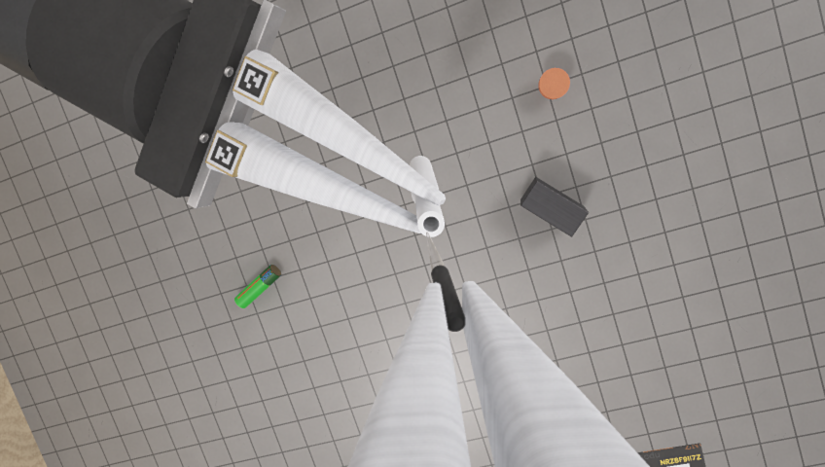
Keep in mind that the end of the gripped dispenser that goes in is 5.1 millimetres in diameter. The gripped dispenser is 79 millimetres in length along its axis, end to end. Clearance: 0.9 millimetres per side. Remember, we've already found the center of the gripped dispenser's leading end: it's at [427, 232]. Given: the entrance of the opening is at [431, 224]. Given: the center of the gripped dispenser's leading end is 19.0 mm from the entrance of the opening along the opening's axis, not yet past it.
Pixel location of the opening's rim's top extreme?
[431, 216]

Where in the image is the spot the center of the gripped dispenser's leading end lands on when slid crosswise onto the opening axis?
[433, 236]

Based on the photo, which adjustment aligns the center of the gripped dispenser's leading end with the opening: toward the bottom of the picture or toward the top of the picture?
Down

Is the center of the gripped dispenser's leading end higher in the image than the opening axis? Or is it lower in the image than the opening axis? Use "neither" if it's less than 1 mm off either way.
Higher

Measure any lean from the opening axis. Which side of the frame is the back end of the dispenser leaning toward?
Right

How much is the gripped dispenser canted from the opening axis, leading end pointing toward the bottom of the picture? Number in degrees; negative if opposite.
-2

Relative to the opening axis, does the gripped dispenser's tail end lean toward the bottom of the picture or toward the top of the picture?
Down

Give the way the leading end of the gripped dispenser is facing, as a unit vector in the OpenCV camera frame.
[-0.07, -0.30, 0.95]

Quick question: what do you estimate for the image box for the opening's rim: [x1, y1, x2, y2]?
[423, 216, 439, 231]

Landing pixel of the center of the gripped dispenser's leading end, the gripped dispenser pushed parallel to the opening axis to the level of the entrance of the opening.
[425, 220]

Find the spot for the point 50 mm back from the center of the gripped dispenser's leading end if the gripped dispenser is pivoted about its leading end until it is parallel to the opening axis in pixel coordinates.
[433, 276]
